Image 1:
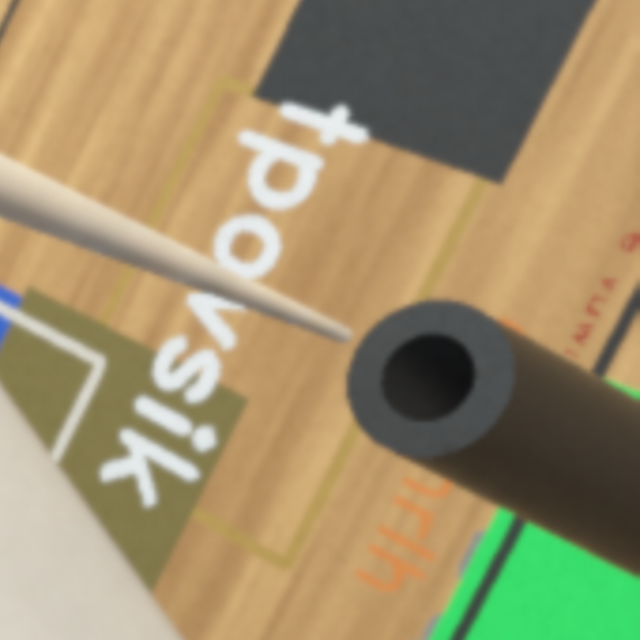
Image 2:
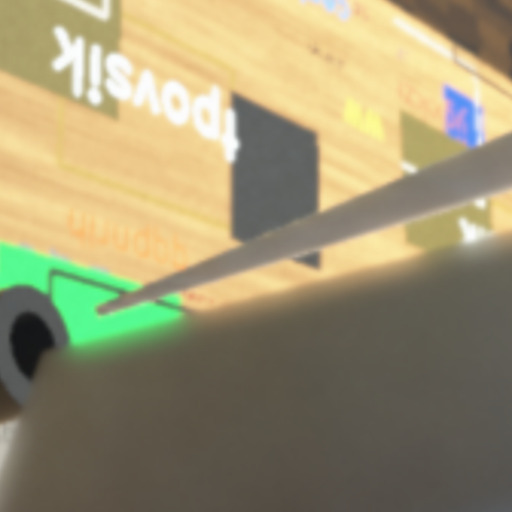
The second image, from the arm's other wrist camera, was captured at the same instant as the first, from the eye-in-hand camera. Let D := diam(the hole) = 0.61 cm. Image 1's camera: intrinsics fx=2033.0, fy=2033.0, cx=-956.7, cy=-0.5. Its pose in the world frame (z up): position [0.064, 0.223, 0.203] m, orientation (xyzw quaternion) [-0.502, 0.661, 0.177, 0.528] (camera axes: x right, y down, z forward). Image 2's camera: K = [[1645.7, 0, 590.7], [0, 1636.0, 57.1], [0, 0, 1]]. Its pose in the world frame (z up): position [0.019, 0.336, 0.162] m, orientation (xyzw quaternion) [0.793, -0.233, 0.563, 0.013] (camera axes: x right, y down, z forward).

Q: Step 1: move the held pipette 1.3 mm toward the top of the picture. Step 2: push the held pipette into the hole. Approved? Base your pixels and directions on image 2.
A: No. That move goes the wrong way. Tilt the held pipette's tail end 3 degrees toward the bottom of the picture and 3 degrees to the far side, pivoting on its tip. Shift the held pipette 1.3 mm toward the bottom of the picture. Then slide it straight in.
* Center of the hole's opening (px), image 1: (427, 377)
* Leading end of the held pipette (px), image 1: (343, 335)
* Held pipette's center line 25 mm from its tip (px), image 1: (52, 209)
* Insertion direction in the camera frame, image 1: [0.86, 0.41, 0.31]
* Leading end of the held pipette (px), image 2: (98, 311)
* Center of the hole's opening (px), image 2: (33, 347)
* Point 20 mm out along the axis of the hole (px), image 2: (246, 285)
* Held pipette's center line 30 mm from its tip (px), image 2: (417, 195)
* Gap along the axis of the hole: 6.4 mm
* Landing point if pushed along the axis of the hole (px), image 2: (32, 330)
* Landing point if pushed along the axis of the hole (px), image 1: (408, 369)
